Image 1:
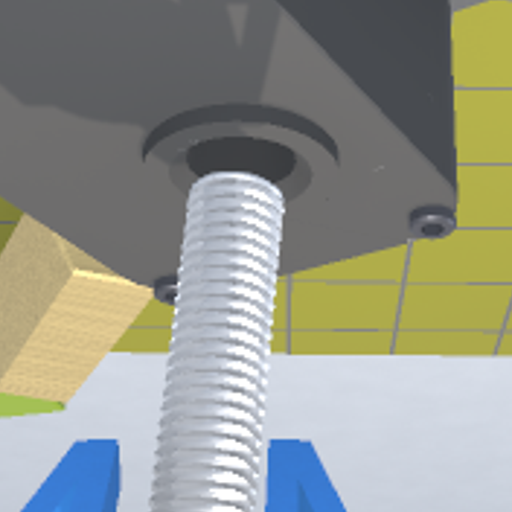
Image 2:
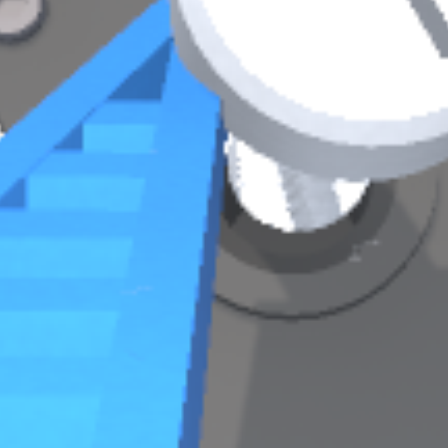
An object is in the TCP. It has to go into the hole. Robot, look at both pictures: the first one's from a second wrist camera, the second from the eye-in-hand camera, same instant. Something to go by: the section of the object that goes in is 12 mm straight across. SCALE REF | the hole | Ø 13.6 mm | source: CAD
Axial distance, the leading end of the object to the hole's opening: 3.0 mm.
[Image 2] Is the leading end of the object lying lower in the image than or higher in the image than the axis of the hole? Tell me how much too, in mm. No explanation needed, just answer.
Lower, 0.1 mm
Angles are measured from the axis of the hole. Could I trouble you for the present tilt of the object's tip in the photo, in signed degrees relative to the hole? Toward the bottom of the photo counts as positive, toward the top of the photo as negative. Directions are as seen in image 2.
-3°
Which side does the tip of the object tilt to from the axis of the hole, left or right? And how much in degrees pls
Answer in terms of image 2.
Left, 4°
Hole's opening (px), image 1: [240, 174]
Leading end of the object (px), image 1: [237, 196]
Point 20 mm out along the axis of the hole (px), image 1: [237, 322]
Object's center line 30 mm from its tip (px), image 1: [211, 419]
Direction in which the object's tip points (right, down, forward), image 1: [0.08, -0.90, 0.42]
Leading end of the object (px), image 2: [297, 162]
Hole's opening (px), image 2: [292, 170]
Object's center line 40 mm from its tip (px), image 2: [342, 31]
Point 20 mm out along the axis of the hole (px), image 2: [292, 101]
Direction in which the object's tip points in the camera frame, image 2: [-0.09, 0.34, 0.94]
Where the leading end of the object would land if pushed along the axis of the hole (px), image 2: [297, 171]
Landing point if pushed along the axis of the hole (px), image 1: [237, 174]
